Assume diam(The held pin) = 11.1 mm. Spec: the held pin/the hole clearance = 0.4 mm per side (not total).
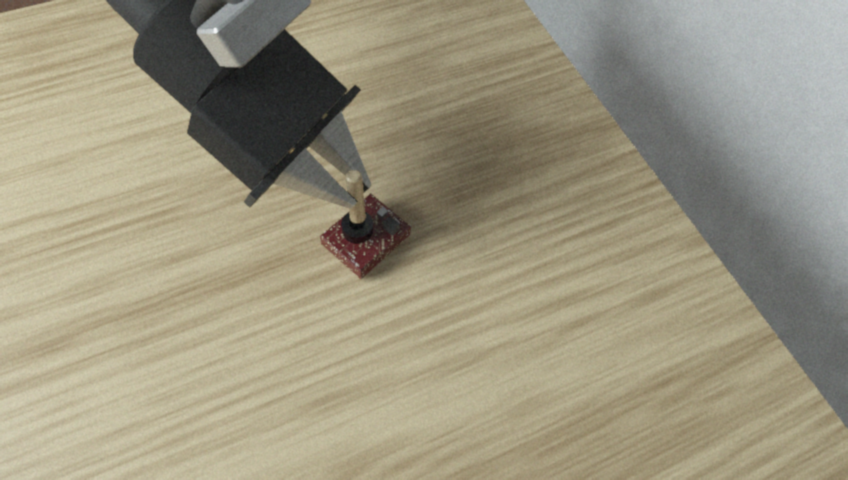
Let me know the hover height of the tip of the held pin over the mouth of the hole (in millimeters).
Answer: 8.3 mm
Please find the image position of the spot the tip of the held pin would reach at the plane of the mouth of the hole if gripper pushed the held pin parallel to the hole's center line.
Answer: (358,224)
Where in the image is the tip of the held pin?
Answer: (357,218)
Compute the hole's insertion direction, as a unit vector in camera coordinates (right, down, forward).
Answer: [-0.05, 0.49, 0.87]
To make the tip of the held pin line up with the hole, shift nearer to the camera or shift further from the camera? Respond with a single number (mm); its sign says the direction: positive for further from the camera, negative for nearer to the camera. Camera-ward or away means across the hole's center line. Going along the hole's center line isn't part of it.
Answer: 0.6
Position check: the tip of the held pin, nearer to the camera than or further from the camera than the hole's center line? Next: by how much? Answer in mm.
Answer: Nearer, 0.6 mm
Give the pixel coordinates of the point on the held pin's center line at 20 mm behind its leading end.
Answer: (356,200)
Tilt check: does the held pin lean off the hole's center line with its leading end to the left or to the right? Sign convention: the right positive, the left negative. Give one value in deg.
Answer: 1
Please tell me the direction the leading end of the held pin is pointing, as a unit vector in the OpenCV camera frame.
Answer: [-0.01, 0.60, 0.80]
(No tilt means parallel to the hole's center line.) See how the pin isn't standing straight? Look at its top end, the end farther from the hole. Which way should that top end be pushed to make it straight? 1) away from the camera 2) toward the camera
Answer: 2
